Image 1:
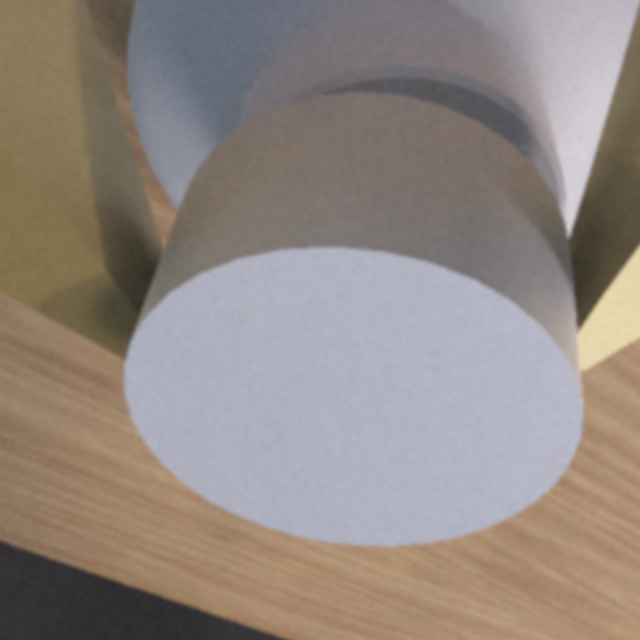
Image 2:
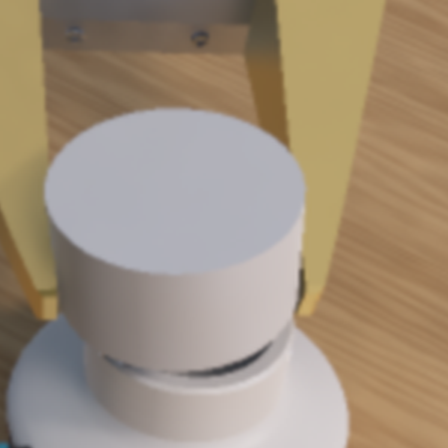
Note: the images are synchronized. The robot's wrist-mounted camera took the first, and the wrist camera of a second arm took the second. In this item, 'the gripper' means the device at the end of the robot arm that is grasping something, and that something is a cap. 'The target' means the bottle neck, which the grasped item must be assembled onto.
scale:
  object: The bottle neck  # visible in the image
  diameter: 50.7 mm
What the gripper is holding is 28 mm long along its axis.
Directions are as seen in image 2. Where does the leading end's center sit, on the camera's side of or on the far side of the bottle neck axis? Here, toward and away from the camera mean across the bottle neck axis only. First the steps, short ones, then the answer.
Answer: Image 2: leading end at (178, 285), bottle neck at (191, 315)
Image 1: leading end at (370, 274), bottle neck at (395, 231)
Let g be the gap along the axis, d the offset away from image 2's camera, and s the offset to the right in image 2
s ≈ -3.8 mm
In image 2 it looks 6.4 mm out along the axis: 0.73 g + 0.68 d + 0.01 s = 6.4
In image 1 it looks 5.7 mm out along the axis: 0.62 g - 0.76 d + 0.2 s = 5.7
Solving: g = 9.5 mm, d = -0.7 mm
Final answer: camera's side
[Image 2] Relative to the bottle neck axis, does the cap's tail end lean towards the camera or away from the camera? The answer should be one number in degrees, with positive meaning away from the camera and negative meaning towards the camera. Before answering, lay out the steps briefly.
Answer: If it were straight, the cap would be seen about 49° from end-on
It's seen about 48° from end-on
Its tail end leans 49 - 48 = 1° towards the camera, so its leading end points away from the camera
Final answer: -1
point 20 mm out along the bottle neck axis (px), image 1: (399, 325)
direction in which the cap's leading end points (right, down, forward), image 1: [0.10, -0.80, 0.60]
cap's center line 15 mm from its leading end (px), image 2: (177, 235)
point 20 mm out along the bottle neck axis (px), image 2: (199, 250)
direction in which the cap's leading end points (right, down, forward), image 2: [-0.04, 0.60, 0.80]
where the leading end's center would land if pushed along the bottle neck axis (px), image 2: (175, 315)
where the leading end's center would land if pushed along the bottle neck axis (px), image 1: (369, 232)
